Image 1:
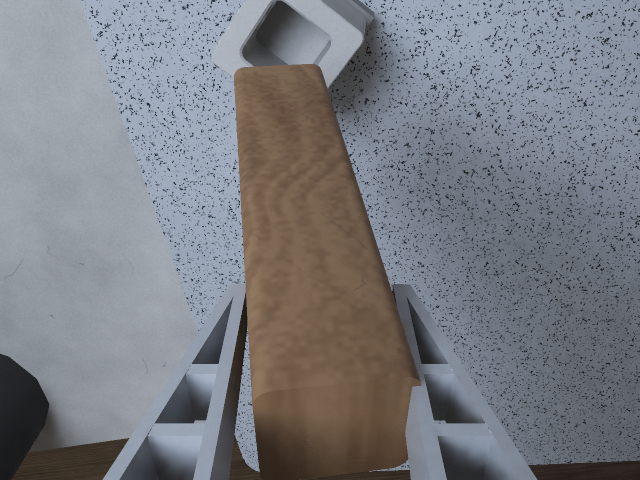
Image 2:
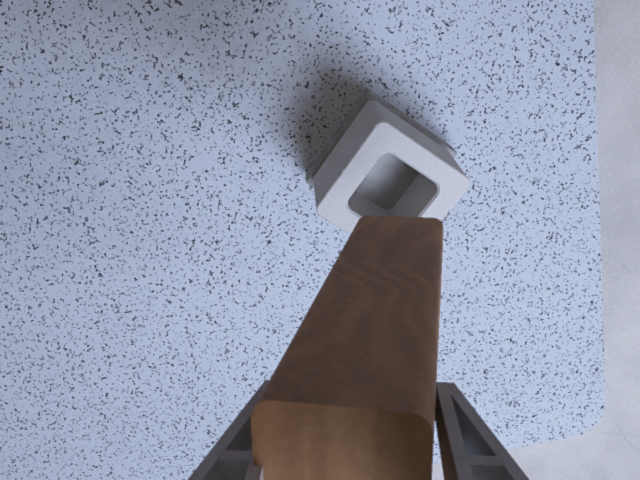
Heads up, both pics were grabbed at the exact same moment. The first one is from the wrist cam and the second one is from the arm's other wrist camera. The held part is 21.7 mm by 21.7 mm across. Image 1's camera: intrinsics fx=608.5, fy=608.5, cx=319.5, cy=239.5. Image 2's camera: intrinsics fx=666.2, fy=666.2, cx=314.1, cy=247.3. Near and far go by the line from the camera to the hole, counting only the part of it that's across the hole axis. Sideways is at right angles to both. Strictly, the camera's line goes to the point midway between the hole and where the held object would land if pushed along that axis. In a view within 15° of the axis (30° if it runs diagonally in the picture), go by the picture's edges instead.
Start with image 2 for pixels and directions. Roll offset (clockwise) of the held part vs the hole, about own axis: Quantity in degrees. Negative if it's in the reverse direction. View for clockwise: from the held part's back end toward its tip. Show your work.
Across its tip, its midline runs from (356, 256) to (442, 259)
Matched to the hole, that would run from (364, 232) to (433, 283)
So it's rolled about 36° counterclockwise
Final answer: -36
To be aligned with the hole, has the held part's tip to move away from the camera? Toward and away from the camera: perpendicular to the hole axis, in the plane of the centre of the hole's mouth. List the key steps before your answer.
Image 2: tip at (399, 257), hole at (392, 196)
Image 1: tip at (279, 106), hole at (285, 48)
Let g be the gap along the axis, d the offset away from image 2's camera, and s the offset to the right in image 2
s ≈ -4.4 mm
In image 2 it looks 15.0 mm out along the axis: 0.38 g + 0.92 d + 0.02 s = 15.0
In image 1 it looks 12.7 mm out along the axis: 0.28 g - 0.59 d + 0.76 s = 12.7
Solving: g = 49.1 mm, d = -3.9 mm
Final answer: yes
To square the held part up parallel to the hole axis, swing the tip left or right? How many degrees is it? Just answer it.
left, 9°
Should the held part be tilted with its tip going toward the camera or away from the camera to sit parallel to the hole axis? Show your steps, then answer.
Tip at (399, 257)
50 mm back along its center line: (378, 337)
If it were straight, that would be at (439, 374)
The difference has a component of 49.6 px toward the camera
At about 4.47 px/mm, that's 49.6 / 4.47 = 11.1 mm
Its back end leans asin(11.1 / 50) = 13° that way, so its tip points away from the camera
Final answer: toward
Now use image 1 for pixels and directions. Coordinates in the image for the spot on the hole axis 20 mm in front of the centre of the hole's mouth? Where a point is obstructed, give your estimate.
(275, 65)
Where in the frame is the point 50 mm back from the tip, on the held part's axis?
(300, 228)
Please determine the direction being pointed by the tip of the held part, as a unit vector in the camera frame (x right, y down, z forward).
[-0.13, -0.63, 0.76]
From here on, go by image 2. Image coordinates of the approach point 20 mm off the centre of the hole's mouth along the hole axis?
(402, 220)
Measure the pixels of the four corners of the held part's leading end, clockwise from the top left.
(356, 215), (444, 217), (440, 300), (356, 295)
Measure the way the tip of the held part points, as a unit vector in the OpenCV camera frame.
[0.19, -0.28, 0.94]
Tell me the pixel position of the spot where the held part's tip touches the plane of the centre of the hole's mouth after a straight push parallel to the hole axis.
(375, 190)
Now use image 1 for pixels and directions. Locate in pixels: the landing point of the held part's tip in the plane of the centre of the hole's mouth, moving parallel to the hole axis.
(303, 56)
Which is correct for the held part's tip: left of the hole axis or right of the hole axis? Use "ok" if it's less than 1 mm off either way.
right
